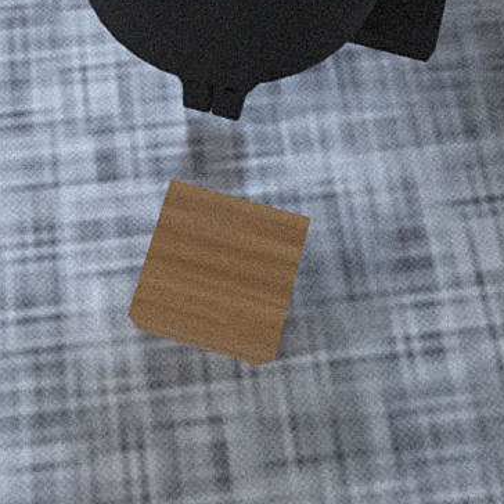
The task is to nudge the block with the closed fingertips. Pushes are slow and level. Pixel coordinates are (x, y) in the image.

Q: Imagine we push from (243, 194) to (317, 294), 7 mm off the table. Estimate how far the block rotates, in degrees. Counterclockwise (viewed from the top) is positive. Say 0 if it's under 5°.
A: -30
